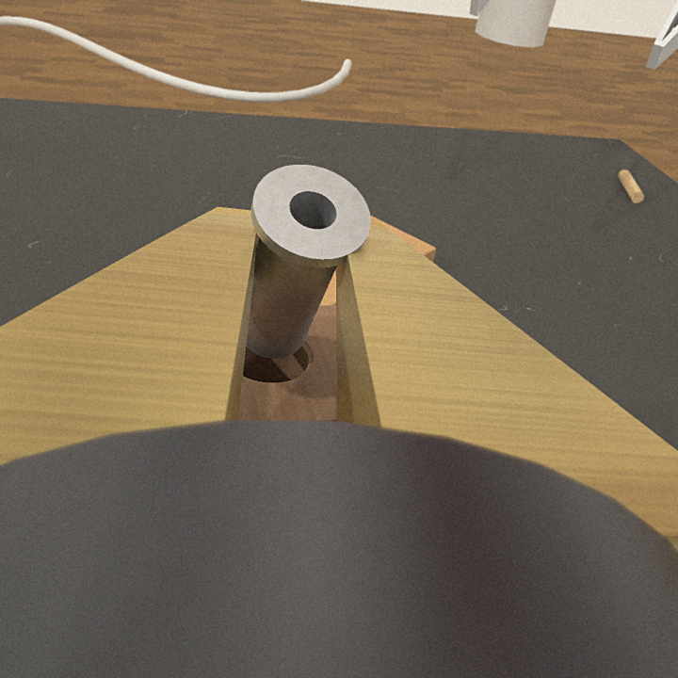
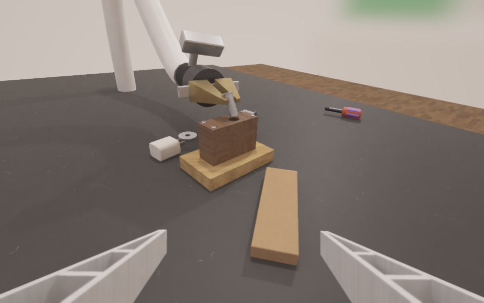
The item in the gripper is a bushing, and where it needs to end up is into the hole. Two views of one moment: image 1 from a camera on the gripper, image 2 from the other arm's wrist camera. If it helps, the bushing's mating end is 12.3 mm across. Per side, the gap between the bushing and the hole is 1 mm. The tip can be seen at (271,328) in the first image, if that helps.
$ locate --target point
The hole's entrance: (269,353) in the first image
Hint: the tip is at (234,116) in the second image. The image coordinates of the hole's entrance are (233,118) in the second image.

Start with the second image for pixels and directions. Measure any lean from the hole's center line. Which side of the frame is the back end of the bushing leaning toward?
Left
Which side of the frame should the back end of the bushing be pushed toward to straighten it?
Right
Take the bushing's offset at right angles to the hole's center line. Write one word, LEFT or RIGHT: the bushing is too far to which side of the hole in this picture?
RIGHT
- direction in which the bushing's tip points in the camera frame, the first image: [-0.26, 0.49, 0.83]
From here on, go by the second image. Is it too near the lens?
Yes
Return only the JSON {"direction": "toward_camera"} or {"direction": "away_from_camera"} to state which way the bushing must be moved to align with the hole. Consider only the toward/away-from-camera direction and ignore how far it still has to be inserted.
{"direction": "away_from_camera"}
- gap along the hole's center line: 4.4 mm
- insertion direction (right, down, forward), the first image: [-0.13, 0.79, 0.59]
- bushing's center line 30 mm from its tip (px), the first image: (309,219)
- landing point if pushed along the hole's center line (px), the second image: (234,119)
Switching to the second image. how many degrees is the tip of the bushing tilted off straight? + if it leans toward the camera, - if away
+16°
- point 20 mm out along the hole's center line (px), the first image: (278,256)
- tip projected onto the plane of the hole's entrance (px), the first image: (269,347)
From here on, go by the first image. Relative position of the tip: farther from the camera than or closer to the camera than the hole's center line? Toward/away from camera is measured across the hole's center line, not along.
farther
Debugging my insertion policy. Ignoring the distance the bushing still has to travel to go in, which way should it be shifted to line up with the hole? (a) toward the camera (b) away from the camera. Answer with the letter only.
a
